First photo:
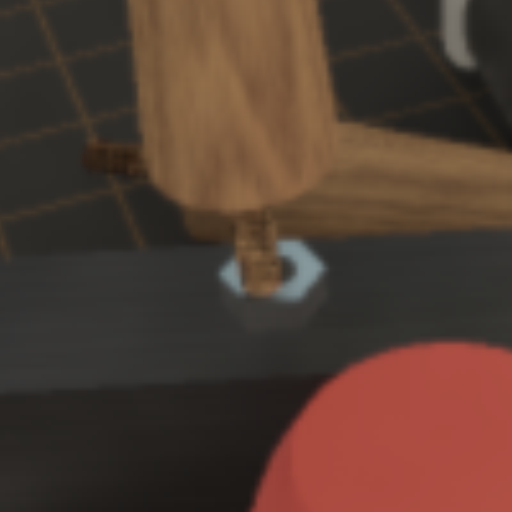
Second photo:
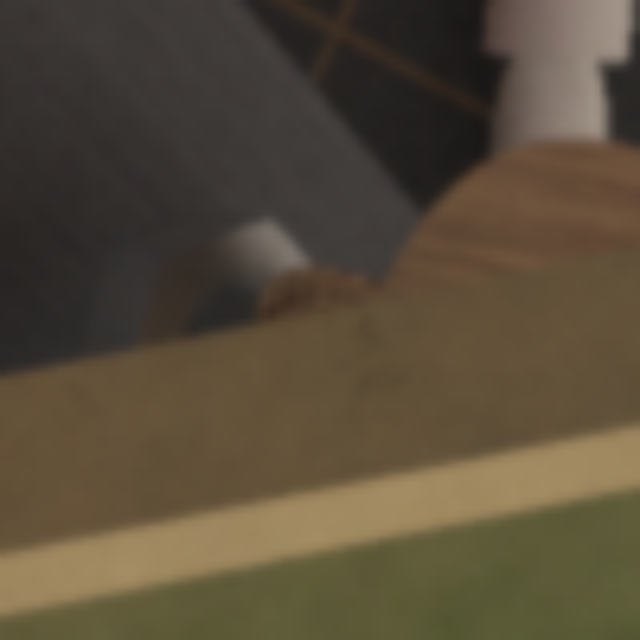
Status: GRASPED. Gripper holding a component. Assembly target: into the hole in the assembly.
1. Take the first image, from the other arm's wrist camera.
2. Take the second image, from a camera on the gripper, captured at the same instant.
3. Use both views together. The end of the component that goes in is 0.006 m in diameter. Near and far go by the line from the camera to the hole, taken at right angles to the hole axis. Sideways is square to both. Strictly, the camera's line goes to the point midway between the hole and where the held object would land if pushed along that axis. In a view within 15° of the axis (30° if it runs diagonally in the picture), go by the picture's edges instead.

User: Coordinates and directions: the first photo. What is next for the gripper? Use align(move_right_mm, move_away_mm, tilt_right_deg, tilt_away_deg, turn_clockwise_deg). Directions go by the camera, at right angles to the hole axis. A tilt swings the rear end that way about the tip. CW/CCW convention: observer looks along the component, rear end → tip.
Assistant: align(1.6, 3.3, 2, 1, 0)
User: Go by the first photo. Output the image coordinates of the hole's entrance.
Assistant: [272, 270]
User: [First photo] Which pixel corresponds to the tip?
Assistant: [261, 282]
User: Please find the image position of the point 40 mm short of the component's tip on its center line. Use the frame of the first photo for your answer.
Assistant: [227, 41]
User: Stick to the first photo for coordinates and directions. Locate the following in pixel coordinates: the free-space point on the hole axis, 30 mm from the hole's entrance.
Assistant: [254, 92]
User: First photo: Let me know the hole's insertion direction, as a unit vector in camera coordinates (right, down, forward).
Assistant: [-0.05, 0.78, 0.63]
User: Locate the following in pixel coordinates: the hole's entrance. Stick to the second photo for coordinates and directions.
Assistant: [235, 342]
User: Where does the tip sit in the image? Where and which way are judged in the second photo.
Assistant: [295, 314]
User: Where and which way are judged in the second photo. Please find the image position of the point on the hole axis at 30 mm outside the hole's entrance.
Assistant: [553, 423]
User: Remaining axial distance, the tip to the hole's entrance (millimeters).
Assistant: 1 mm
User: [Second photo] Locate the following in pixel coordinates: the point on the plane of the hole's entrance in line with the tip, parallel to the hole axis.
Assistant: [286, 312]
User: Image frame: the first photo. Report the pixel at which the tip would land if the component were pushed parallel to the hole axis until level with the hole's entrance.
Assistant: [262, 287]
